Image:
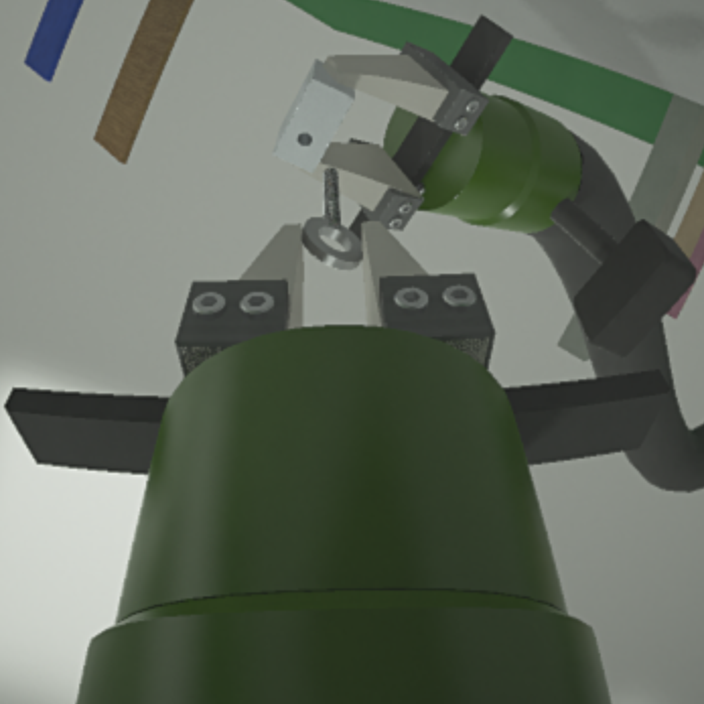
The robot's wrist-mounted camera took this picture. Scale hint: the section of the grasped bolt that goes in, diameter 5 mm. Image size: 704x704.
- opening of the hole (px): (304, 139)
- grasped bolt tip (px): (330, 173)
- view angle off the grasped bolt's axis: 26.4 deg
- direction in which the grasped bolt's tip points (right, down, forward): [0.01, -0.50, 0.86]
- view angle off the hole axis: 23.3 deg
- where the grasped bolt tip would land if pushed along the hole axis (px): (331, 144)
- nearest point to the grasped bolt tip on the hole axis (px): (300, 168)
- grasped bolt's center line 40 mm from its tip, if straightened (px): (327, 244)

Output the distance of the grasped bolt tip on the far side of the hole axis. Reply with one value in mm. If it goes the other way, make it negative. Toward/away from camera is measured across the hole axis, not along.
1

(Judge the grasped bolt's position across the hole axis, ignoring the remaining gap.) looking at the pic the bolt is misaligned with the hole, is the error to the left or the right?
to the right

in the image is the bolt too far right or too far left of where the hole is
too far right
